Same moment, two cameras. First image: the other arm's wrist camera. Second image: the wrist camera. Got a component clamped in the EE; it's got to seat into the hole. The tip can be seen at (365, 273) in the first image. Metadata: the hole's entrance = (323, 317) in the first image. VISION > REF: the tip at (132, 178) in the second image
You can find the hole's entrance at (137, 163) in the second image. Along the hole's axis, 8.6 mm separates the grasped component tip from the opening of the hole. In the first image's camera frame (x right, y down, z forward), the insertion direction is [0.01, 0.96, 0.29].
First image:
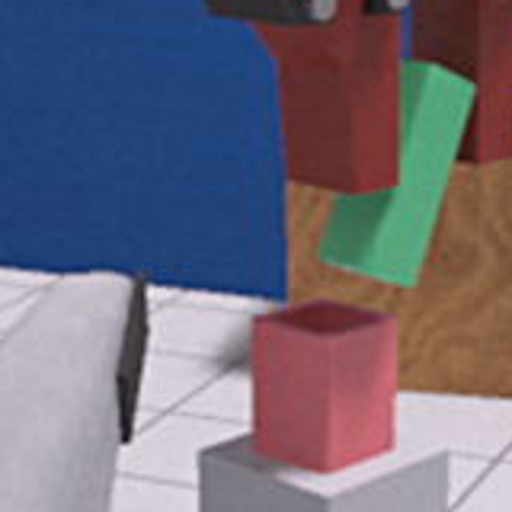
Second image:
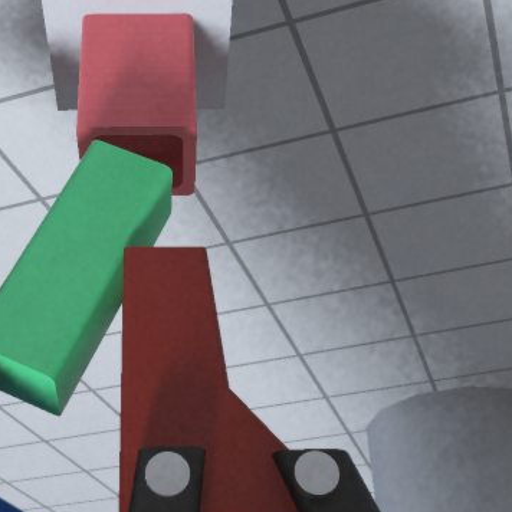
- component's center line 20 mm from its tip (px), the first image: (404, 146)
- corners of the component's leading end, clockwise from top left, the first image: (313, 257), (370, 271), (416, 289), (360, 275)
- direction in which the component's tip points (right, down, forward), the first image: [-0.30, 0.96, -0.01]
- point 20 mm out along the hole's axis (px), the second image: (136, 283)
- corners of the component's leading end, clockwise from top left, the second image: (91, 137), (172, 167), (171, 217), (96, 188)
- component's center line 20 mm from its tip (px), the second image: (62, 298)
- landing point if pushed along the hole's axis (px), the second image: (133, 128)
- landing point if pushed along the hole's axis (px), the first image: (364, 327)
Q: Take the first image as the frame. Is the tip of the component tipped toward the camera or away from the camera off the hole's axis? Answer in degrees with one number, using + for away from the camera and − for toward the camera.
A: -18.8
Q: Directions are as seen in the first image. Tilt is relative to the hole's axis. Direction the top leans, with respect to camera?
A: Away from the camera.
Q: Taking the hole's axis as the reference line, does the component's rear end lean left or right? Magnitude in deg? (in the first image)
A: 16.8° right
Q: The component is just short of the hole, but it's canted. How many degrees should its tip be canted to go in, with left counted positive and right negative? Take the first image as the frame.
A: -16.8°
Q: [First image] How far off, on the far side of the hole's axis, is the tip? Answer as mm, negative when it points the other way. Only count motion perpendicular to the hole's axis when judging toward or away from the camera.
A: -5
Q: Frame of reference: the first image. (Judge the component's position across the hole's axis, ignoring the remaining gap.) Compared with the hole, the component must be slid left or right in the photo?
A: Left
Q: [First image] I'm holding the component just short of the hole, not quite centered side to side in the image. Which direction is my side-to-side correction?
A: Leftward.
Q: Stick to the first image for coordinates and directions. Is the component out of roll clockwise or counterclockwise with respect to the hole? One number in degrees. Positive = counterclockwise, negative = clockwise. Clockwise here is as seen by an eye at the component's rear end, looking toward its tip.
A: -0.8
